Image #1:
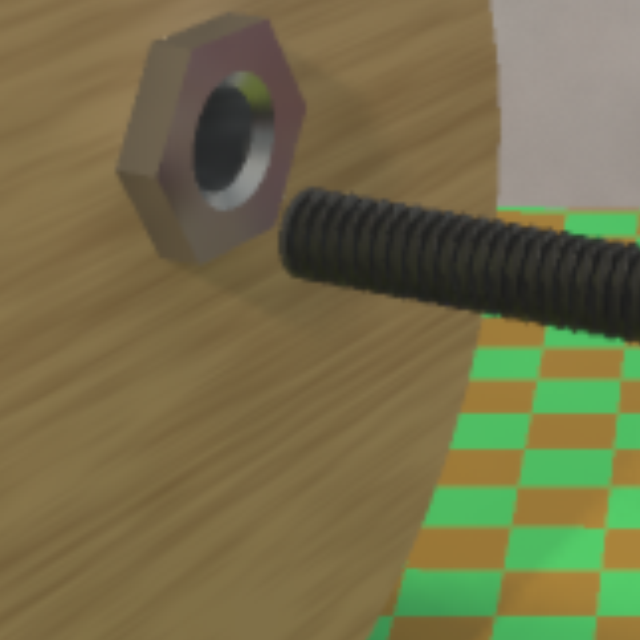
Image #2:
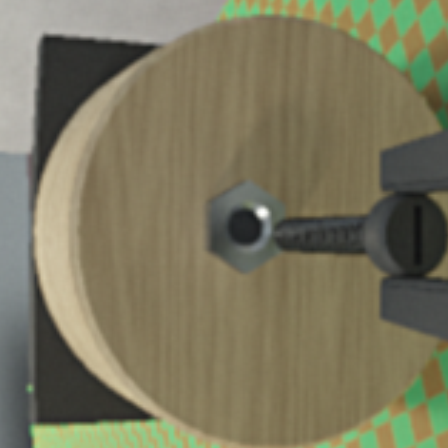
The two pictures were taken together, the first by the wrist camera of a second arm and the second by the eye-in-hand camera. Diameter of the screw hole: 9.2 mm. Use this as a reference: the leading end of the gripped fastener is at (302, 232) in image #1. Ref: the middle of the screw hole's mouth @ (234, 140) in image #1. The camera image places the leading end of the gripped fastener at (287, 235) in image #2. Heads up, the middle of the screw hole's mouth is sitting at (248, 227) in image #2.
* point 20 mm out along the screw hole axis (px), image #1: (438, 175)
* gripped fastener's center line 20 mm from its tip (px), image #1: (511, 270)
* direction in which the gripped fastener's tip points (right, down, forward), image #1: [-0.91, -0.12, 0.39]
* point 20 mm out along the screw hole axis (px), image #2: (285, 226)
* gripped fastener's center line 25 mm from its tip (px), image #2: (341, 235)
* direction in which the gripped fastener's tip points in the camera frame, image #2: [-0.49, 0.00, 0.87]
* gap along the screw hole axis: 8 mm
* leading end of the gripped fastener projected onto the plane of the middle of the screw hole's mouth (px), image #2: (273, 235)
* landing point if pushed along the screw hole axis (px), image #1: (225, 218)

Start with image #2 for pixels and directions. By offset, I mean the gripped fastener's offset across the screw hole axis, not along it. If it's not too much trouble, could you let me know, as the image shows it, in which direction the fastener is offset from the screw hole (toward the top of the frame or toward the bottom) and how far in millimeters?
Toward the bottom of the frame, 2 mm

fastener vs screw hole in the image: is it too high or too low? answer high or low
low

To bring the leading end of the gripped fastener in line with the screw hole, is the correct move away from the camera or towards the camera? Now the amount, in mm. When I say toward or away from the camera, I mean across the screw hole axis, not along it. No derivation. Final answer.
6 mm towards

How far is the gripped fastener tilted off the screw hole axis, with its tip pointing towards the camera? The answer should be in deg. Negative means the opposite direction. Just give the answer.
0
